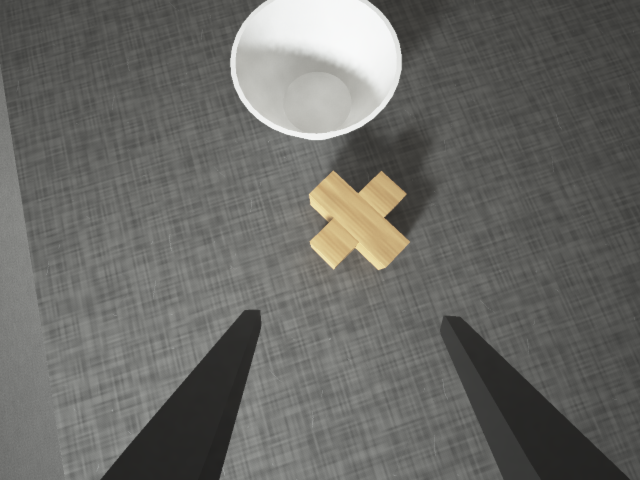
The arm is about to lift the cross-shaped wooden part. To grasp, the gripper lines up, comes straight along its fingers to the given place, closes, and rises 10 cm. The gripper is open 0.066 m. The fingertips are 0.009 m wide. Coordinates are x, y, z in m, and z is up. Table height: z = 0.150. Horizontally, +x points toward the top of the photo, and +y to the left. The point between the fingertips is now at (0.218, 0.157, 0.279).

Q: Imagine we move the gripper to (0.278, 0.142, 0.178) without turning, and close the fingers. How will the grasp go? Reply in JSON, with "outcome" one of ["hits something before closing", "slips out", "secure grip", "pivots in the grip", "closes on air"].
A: {"outcome": "slips out"}
